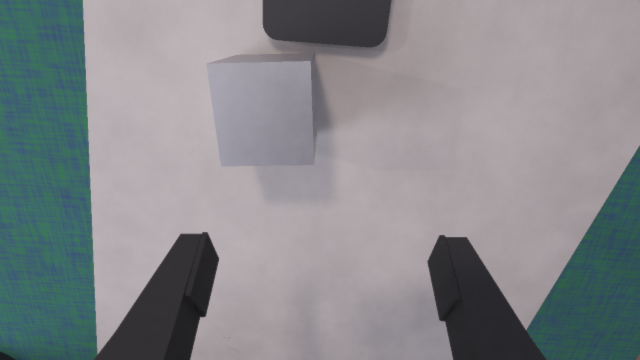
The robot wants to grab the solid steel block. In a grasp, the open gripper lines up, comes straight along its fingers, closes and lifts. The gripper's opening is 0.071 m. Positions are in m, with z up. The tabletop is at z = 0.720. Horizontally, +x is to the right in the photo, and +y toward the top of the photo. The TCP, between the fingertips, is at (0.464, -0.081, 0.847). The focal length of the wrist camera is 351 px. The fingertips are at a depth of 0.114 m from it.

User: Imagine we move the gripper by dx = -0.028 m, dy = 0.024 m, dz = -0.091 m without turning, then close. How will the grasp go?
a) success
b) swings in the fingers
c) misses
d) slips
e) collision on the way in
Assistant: a
